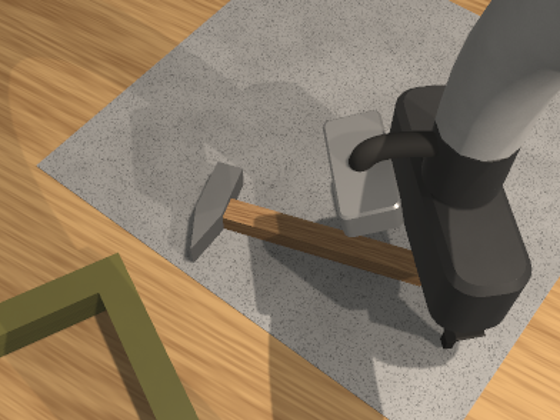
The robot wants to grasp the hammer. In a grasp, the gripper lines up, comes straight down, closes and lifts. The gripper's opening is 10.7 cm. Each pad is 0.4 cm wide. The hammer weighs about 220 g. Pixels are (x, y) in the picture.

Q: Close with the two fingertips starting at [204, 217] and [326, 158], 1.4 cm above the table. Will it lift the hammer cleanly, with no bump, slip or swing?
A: No
